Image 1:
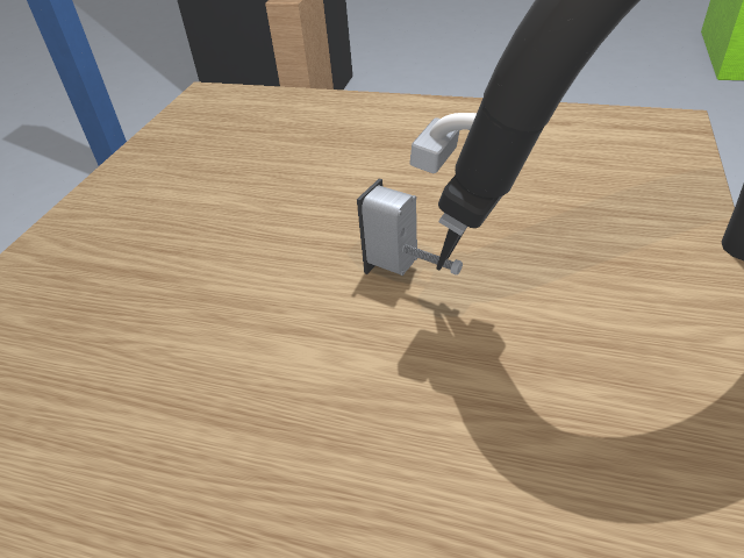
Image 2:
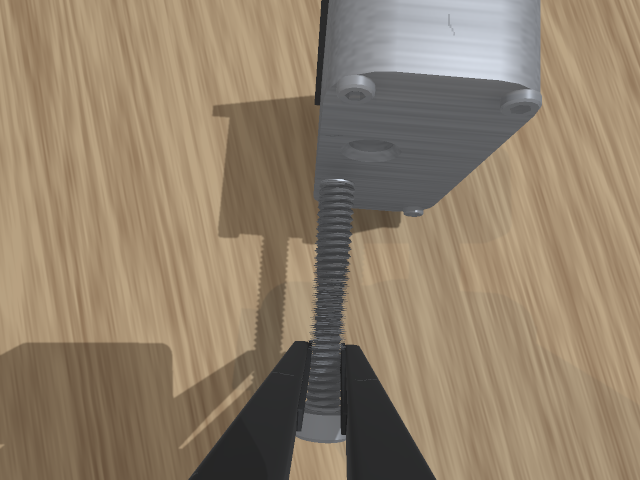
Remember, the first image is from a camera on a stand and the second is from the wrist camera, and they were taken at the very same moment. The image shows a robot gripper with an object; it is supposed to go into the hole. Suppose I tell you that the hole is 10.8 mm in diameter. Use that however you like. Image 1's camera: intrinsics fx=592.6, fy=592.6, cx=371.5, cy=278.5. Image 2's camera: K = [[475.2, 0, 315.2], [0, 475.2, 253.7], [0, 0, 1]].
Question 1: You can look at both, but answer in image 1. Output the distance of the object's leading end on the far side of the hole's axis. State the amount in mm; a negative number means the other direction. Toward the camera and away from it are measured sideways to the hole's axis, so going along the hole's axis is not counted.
4.5
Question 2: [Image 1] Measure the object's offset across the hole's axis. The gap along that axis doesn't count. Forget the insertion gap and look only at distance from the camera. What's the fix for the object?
Move it toward the camera.
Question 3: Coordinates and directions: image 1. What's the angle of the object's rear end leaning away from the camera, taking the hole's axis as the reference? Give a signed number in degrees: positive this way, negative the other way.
1
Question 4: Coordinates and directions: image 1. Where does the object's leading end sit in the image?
(404, 248)
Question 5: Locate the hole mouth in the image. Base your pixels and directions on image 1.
(403, 233)
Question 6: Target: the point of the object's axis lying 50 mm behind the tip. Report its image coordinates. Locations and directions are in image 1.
(445, 263)
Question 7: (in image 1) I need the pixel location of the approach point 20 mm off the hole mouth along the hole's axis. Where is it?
(420, 238)
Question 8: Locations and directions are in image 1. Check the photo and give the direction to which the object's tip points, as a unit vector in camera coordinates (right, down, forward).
[-0.84, -0.34, 0.42]
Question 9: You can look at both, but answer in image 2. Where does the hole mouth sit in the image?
(370, 151)
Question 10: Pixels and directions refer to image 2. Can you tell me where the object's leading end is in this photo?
(337, 182)
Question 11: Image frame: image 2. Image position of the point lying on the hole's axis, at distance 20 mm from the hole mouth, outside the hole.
(366, 231)
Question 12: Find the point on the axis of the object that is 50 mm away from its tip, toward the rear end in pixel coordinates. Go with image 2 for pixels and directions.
(325, 371)
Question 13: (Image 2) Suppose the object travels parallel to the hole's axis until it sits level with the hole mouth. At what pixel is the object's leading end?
(338, 168)
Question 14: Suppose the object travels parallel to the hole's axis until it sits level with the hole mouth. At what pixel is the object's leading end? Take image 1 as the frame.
(401, 246)
